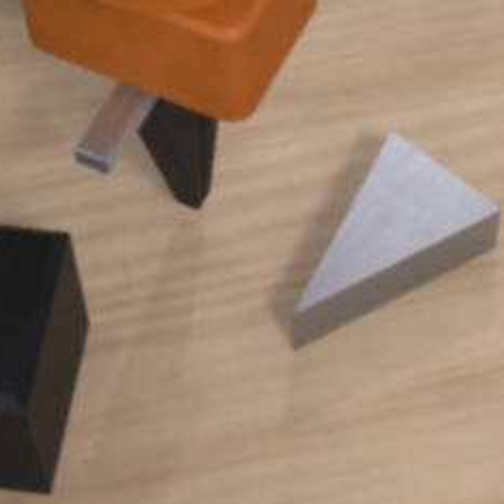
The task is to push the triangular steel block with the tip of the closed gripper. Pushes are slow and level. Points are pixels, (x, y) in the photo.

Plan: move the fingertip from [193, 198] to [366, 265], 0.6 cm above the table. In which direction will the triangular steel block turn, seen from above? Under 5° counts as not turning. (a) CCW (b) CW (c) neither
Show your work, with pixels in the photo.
In the photo, it goes mostly right.
The center of mass is at [395, 236]. Projected to the push's height, it's at [394, 244].
The push's line passes below the center of mass.
Pushing right, below the center of mass, turns it counterclockwise.
Answer: a
